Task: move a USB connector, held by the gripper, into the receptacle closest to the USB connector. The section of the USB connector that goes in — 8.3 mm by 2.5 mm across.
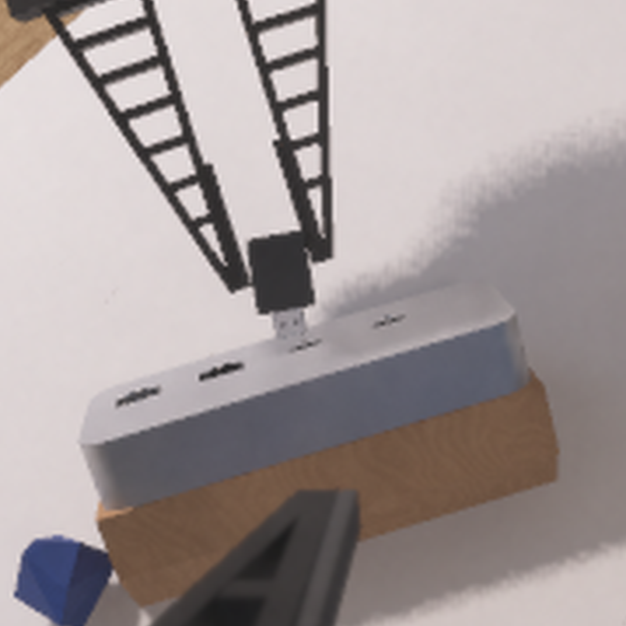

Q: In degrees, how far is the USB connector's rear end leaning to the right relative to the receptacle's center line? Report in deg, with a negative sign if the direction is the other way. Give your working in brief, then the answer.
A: Tip at (291,334)
20 mm back along its center line: (278,259)
If it were straight, that would be at (269,261)
The difference has a component of 8.4 px to the right
At about 3.95 px/mm, that's 8.4 / 3.95 = 2.1 mm
Its rear end leans asin(2.1 / 20) = 6° that way, so its tip points to the left
Answer: +6
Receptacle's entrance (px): (305,346)
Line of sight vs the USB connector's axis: 76°
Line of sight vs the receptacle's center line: 74°
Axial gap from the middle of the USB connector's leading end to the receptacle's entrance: 3.8 mm
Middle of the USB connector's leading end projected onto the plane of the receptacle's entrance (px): (295,348)
